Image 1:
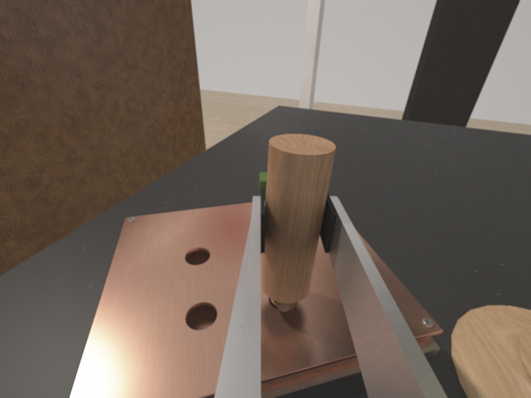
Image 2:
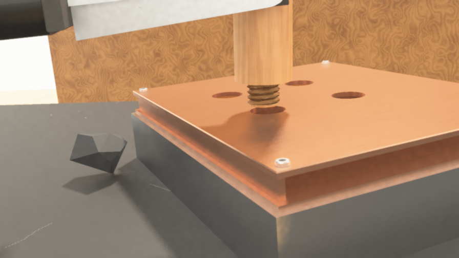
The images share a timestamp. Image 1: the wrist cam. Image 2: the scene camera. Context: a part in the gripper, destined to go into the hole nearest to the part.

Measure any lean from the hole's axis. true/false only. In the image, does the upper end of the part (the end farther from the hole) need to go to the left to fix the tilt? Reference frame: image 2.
true
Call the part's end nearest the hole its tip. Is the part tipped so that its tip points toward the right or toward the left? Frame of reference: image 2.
Its tip points toward the left.
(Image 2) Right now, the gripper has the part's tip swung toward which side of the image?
Left
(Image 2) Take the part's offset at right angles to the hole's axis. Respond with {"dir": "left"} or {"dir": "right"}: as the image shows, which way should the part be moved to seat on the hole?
{"dir": "right"}
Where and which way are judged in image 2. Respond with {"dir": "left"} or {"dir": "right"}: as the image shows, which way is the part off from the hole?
{"dir": "left"}
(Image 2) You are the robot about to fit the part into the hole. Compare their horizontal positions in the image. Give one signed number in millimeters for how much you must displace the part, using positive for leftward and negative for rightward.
-2 mm
